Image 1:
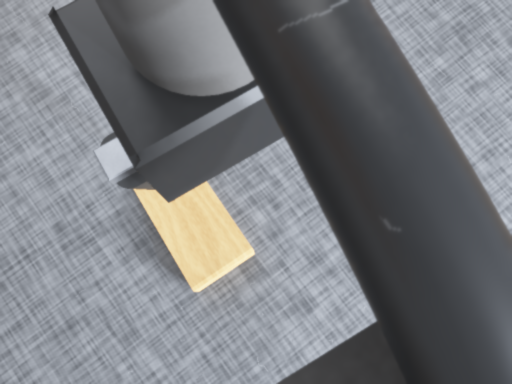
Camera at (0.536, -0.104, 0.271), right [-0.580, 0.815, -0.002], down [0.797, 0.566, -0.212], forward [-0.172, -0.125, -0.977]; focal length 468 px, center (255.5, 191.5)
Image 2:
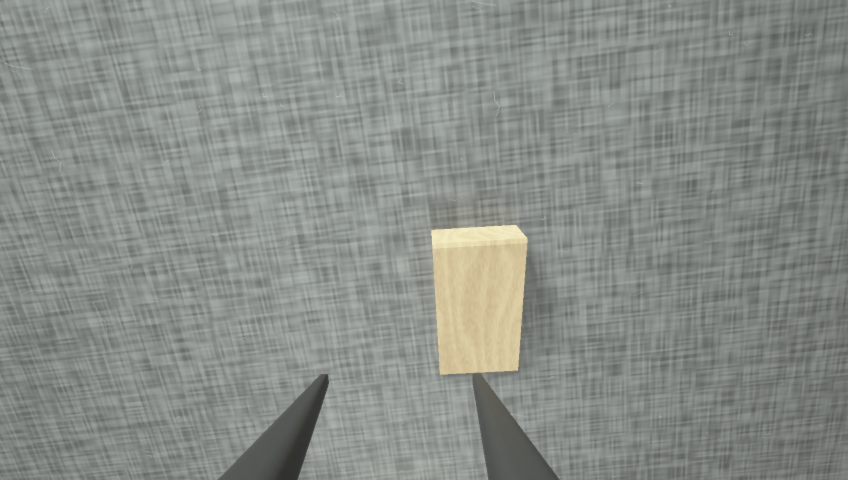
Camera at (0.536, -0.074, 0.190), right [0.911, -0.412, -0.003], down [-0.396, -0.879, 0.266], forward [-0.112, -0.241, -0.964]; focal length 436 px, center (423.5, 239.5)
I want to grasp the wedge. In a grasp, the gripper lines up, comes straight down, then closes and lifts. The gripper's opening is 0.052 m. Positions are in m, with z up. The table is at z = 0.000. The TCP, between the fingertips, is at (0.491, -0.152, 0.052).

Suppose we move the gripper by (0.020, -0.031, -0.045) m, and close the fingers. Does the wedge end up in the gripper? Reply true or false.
false

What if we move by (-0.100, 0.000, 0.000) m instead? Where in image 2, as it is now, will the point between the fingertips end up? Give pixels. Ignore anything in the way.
(166, 472)
